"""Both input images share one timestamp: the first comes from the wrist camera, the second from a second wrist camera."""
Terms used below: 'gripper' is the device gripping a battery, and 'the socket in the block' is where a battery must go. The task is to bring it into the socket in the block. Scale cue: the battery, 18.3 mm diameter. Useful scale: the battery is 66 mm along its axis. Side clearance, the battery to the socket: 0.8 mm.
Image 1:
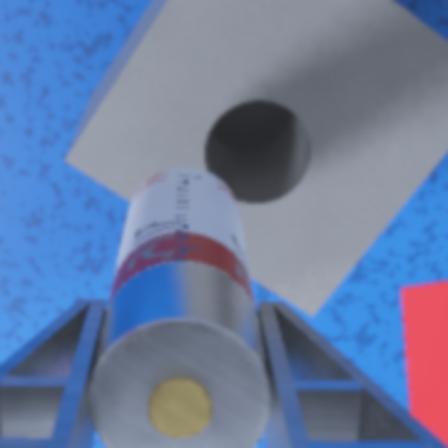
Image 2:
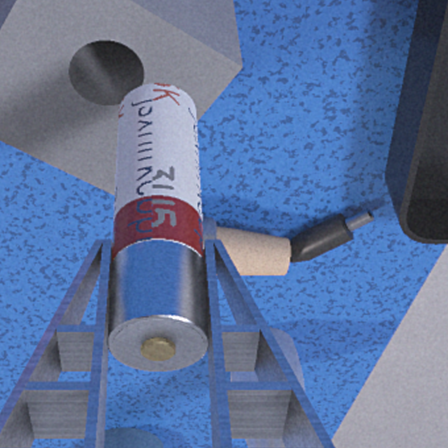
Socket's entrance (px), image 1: (257, 153)
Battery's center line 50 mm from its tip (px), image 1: (181, 344)
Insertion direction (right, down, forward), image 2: [0.00, -0.70, 0.72]
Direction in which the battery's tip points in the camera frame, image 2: [0.00, -0.75, 0.66]

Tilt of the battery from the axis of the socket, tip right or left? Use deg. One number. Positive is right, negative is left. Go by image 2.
0

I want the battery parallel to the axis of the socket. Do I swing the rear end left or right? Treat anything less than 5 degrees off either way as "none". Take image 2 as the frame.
none

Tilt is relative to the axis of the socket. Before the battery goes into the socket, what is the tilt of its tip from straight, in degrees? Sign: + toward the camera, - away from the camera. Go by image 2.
+4°

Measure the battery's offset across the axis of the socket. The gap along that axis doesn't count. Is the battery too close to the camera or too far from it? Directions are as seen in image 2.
Too close

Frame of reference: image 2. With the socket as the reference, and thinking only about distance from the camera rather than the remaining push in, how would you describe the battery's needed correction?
Further from the camera
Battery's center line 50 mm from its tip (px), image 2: (158, 280)
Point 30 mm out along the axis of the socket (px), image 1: (270, 208)
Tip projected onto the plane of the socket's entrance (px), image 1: (184, 175)
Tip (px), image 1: (184, 221)
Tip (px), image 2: (157, 113)
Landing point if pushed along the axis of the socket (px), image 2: (157, 58)
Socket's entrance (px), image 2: (106, 73)
